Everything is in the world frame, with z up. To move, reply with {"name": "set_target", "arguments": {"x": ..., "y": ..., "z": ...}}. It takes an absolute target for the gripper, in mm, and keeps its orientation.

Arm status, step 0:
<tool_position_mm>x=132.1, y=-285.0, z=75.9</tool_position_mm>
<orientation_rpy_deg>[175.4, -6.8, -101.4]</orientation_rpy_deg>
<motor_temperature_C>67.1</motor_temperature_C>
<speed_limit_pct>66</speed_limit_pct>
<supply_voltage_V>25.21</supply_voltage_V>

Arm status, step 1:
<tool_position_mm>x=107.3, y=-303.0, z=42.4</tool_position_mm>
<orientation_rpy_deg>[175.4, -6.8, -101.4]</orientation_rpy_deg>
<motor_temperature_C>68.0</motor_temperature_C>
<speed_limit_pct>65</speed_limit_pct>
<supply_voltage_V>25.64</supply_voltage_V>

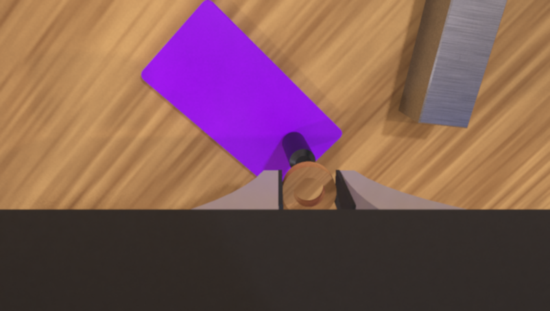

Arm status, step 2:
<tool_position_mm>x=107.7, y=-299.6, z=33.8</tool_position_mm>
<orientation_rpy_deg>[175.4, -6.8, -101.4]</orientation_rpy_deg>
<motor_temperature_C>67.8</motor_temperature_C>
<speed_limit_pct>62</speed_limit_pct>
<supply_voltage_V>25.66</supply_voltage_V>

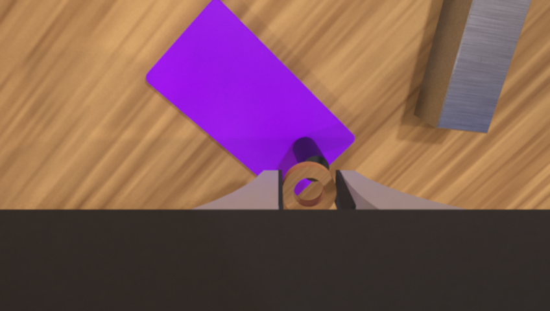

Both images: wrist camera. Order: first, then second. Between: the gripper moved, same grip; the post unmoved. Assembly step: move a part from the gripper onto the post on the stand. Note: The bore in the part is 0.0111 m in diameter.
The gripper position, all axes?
x=107.7, y=-299.6, z=33.8
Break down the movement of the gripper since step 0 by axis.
x=-24.4, y=-14.6, z=-42.1
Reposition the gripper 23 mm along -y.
{"name": "set_target", "arguments": {"x": 107.7, "y": -322.6, "z": 33.8}}
